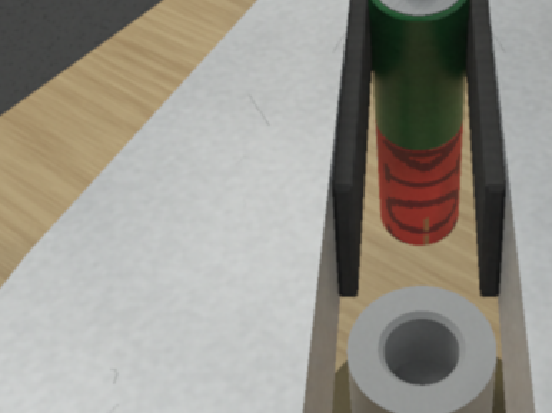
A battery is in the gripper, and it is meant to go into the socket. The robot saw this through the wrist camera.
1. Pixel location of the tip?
(419, 212)
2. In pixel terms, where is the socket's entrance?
(421, 347)
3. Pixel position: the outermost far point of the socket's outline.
(421, 315)
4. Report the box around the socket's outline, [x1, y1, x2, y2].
[383, 315, 459, 382]
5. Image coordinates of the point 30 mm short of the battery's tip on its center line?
(419, 69)
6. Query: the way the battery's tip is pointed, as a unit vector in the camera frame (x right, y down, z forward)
[0.00, 0.66, 0.75]
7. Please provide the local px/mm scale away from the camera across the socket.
5.7
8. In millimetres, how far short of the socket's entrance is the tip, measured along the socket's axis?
32.5 mm
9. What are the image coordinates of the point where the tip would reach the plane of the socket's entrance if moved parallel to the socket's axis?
(419, 350)
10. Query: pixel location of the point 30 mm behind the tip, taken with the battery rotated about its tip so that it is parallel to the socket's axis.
(419, 41)
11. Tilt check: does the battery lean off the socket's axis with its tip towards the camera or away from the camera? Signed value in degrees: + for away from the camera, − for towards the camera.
8
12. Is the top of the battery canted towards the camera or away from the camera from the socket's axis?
Towards
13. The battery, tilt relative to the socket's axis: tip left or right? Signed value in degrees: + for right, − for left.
0
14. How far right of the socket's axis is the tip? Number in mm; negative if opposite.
-0.3
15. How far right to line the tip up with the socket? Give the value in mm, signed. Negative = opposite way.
0.3
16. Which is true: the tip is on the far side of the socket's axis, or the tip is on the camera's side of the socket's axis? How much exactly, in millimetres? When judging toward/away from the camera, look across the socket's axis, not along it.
Camera's side, 0.5 mm
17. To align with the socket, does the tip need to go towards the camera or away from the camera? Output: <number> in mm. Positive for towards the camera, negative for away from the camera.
-0.5
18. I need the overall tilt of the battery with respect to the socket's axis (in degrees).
8°
